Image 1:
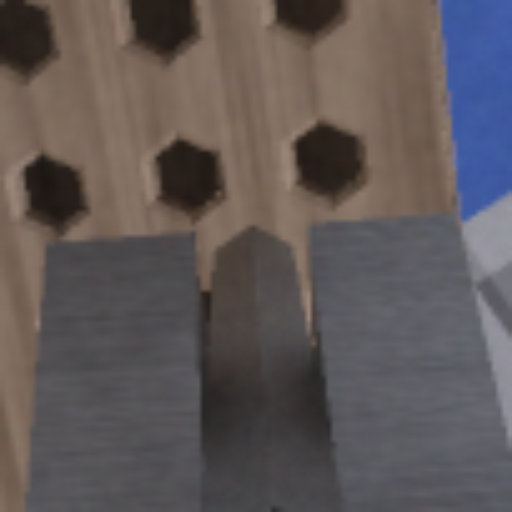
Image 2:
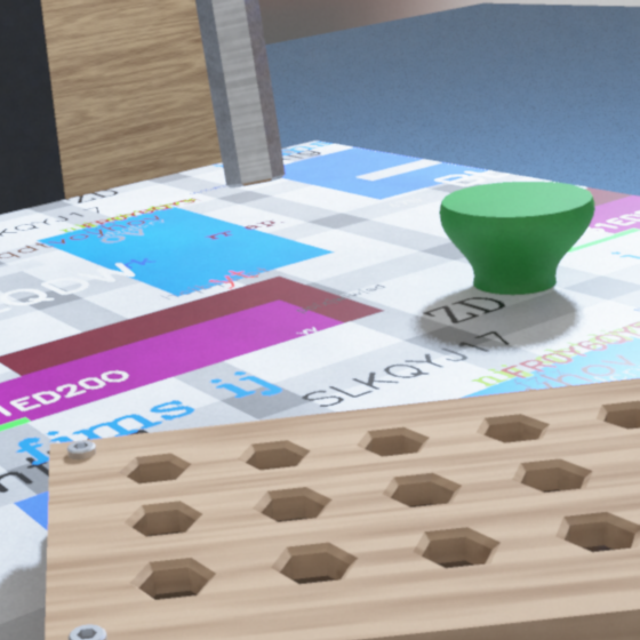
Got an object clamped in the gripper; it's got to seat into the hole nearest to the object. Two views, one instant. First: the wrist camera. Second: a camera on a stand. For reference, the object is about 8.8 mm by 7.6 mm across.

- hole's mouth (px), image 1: (324, 162)
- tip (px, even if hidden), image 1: (254, 269)
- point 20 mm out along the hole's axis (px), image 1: (302, 205)
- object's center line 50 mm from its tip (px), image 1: (264, 413)
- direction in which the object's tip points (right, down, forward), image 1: [-0.02, -0.36, 0.93]
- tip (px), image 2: (256, 183)
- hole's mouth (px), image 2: (273, 454)
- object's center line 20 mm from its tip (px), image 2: (233, 44)
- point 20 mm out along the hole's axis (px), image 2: (266, 338)
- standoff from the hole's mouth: 44.6 mm
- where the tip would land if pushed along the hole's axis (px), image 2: (273, 458)
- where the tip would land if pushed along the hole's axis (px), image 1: (313, 162)

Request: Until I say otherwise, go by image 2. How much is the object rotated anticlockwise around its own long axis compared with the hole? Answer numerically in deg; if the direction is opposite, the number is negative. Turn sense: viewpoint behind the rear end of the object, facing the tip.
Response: -4

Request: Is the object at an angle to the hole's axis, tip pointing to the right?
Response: yes

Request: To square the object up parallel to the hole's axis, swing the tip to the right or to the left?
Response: left

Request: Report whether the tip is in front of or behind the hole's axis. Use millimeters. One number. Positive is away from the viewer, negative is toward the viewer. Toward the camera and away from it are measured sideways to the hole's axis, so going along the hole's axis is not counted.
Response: -1.3

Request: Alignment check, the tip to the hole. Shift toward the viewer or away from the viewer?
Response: away

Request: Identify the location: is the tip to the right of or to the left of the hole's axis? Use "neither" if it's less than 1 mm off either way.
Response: neither

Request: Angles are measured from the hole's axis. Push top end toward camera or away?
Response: toward

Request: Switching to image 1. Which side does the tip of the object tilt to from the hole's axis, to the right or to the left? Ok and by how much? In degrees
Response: left, 10°

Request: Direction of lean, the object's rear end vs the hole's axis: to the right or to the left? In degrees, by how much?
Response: right, 10°
